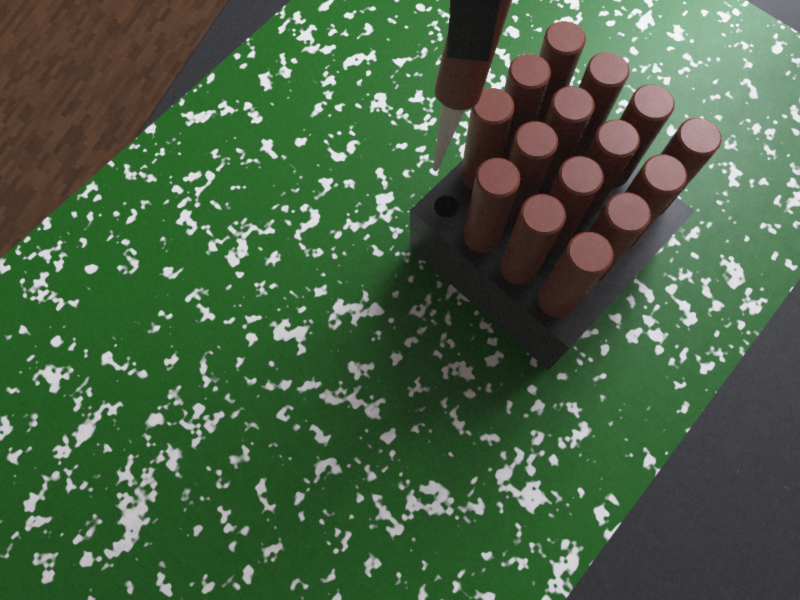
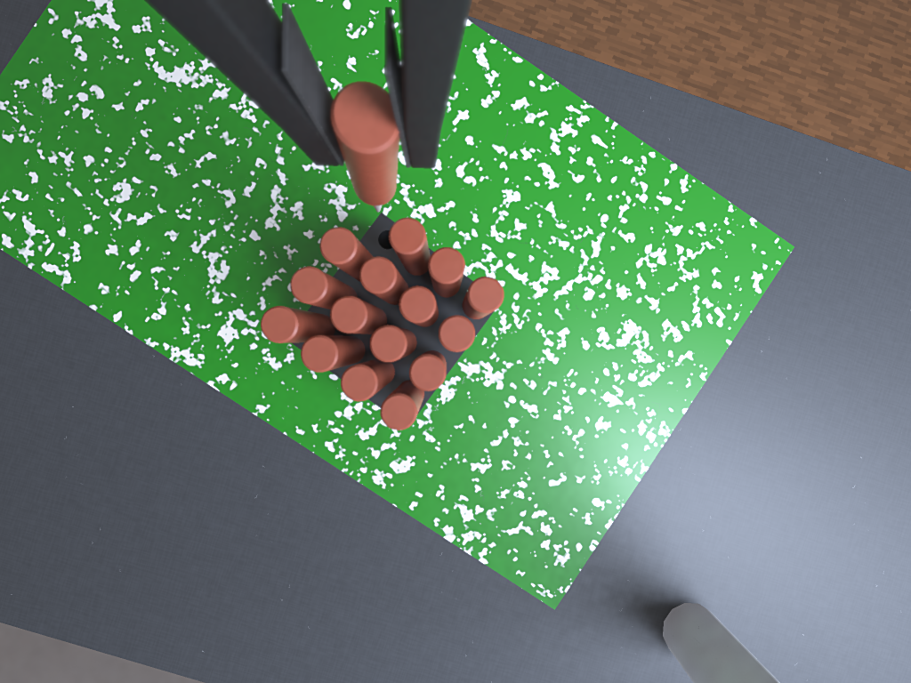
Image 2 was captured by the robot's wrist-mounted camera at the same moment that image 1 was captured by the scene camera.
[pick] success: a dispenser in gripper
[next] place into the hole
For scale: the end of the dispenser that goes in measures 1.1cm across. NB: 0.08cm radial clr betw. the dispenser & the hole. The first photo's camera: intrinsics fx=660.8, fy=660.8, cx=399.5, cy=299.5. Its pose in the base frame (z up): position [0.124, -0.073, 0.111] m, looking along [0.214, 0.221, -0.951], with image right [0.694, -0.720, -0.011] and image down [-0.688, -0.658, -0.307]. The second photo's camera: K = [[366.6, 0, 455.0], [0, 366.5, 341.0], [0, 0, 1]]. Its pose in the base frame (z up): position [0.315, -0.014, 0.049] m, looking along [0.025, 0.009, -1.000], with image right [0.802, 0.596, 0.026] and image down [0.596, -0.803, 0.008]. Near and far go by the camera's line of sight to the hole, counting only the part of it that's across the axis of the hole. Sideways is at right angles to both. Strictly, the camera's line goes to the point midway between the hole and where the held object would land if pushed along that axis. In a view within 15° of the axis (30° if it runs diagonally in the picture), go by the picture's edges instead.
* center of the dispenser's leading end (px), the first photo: (435, 169)
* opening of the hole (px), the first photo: (446, 206)
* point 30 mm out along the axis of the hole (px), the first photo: (450, 177)
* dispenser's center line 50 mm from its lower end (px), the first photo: (457, 91)
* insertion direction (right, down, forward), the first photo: [0.01, 0.31, 0.95]
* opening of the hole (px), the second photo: (387, 239)
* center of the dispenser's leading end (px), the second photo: (378, 210)
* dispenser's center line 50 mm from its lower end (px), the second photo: (374, 183)
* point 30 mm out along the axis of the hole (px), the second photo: (379, 225)
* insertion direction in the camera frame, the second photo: [-0.03, -0.01, 1.00]
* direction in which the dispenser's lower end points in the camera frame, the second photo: [-0.18, -0.12, 0.98]
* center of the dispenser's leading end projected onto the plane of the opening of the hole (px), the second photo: (388, 229)
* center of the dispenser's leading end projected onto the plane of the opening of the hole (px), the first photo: (432, 204)
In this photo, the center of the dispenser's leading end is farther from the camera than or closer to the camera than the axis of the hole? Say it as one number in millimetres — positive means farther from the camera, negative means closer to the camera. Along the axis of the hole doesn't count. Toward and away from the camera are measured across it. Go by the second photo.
6.1
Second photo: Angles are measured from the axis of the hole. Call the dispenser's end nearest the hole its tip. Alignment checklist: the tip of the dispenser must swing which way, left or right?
right
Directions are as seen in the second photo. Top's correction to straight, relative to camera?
10° away from the camera.
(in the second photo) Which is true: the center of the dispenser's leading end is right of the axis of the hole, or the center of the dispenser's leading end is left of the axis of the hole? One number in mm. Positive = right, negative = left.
3.8
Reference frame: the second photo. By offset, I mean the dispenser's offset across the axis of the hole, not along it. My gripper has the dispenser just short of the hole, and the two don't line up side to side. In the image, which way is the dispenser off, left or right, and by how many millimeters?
Right, 3.8 mm
